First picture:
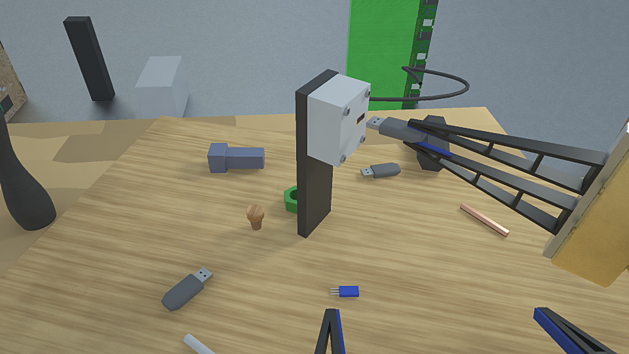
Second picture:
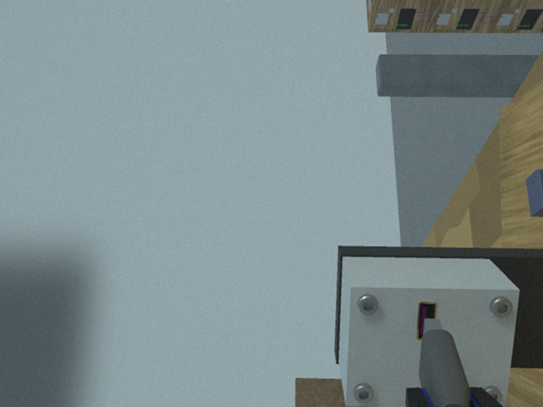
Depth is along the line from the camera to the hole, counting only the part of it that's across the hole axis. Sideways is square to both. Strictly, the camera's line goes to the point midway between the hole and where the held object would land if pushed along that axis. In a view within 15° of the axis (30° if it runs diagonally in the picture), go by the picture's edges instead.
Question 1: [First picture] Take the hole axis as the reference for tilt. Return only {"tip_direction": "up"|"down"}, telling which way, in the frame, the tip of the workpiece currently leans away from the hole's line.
{"tip_direction": "down"}
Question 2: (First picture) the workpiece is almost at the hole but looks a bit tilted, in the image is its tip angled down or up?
its tip is angled down.
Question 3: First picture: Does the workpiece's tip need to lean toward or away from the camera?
It needs to lean toward the camera.
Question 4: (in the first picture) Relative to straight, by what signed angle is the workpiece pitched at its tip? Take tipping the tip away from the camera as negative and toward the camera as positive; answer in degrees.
-5°
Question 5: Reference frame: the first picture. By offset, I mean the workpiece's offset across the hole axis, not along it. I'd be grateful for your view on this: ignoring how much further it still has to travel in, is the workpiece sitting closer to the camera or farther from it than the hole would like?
closer
